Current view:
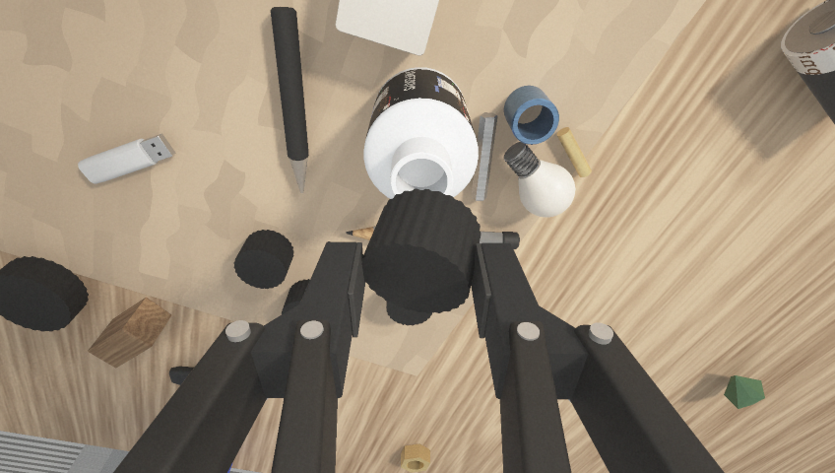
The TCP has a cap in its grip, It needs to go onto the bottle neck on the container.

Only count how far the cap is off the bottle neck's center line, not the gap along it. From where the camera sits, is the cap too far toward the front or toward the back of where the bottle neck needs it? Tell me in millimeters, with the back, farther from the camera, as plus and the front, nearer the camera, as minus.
-3.9 mm

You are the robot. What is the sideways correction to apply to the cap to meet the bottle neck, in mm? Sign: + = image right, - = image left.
-2.4 mm

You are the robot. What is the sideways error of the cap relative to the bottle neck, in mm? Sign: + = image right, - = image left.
+2.4 mm

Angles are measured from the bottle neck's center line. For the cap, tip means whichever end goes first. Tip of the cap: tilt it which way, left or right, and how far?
15° to the left

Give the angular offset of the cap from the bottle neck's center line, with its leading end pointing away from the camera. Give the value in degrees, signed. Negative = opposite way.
-13

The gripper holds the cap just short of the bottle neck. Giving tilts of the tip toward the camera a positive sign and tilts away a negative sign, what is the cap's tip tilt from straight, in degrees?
+13°
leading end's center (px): (430, 227)
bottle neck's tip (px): (421, 182)
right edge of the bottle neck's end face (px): (452, 181)
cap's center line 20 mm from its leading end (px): (414, 279)
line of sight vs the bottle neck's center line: 28 degrees
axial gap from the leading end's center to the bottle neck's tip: 36.7 mm
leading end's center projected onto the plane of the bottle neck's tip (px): (427, 173)
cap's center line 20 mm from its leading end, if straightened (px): (432, 269)
